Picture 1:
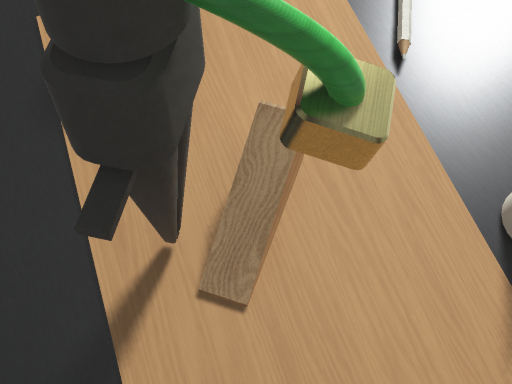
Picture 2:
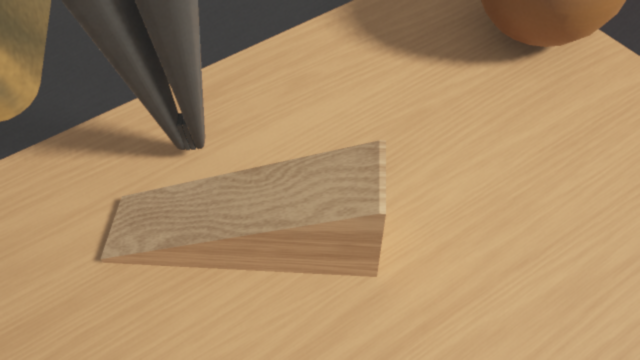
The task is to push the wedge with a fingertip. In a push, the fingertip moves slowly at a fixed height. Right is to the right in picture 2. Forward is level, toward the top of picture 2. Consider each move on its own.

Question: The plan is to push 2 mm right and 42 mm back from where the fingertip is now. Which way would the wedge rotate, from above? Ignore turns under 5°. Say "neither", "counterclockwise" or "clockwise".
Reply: counterclockwise

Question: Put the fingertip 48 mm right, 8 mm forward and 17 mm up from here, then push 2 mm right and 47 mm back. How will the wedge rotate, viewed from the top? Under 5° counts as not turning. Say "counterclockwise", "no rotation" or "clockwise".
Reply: clockwise

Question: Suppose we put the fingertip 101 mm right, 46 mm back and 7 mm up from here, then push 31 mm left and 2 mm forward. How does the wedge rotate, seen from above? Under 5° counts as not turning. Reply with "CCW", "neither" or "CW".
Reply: neither

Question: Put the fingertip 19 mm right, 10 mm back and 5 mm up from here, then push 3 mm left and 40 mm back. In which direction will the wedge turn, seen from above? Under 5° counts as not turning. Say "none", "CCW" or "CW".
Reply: CCW

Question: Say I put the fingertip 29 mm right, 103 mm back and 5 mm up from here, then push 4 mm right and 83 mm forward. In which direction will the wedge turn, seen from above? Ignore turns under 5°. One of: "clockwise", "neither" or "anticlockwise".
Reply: clockwise
